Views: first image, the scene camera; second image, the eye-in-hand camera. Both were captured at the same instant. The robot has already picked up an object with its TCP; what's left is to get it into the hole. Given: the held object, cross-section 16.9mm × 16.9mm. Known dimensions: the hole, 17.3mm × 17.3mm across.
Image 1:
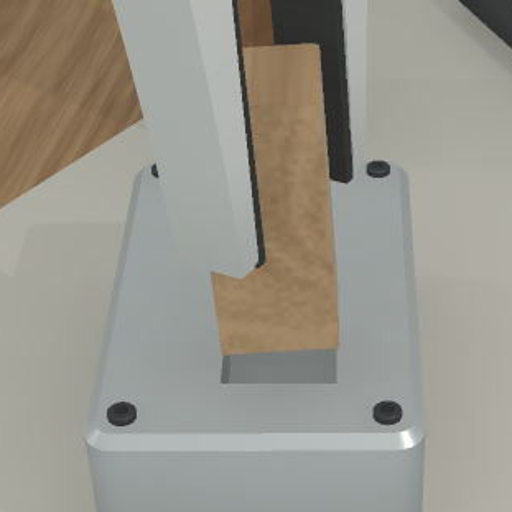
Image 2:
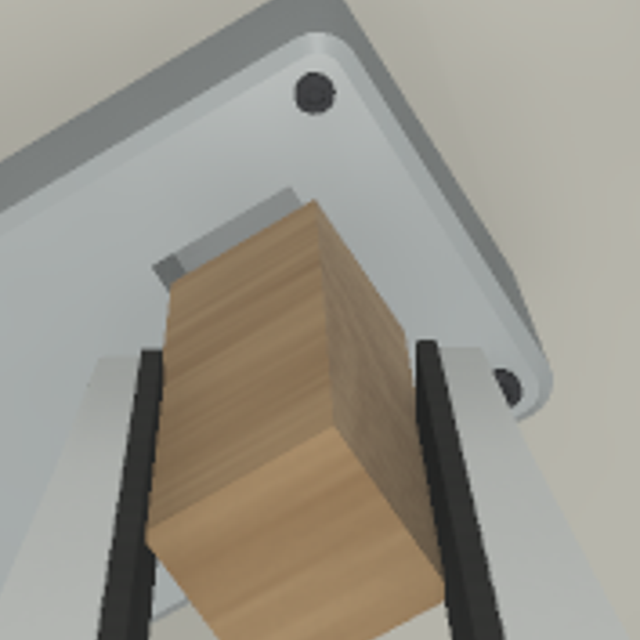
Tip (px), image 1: (281, 317)
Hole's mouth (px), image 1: (280, 347)
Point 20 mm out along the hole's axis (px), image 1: (276, 238)
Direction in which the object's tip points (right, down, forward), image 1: [0.06, 0.78, 0.62]
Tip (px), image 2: (288, 306)
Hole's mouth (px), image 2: (263, 292)
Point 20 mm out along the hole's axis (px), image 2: (261, 383)
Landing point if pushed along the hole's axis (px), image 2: (287, 272)
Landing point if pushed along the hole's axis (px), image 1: (283, 361)

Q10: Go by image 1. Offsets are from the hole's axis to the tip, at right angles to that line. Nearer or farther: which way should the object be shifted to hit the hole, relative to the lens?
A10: Farther

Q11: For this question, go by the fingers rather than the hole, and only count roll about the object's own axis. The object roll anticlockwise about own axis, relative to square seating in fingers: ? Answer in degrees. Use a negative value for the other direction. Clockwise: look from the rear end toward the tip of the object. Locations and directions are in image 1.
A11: +31

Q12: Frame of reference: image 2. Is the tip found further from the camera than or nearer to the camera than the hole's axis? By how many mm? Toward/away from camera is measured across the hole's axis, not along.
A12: Nearer, 2.2 mm

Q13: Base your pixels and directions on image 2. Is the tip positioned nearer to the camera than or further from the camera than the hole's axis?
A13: Nearer
